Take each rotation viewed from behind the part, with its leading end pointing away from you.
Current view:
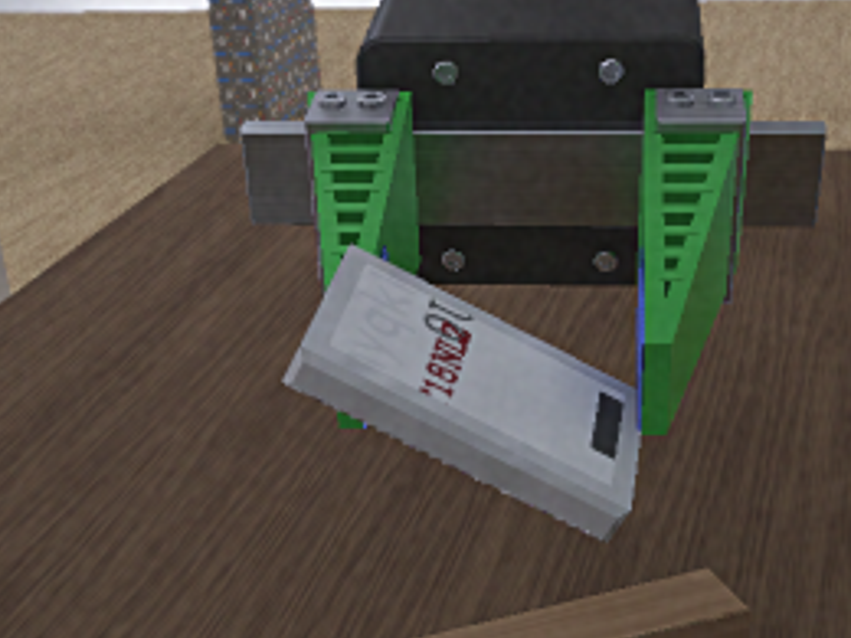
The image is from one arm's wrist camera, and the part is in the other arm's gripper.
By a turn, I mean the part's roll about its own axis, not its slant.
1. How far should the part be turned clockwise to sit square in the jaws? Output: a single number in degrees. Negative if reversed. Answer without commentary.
28
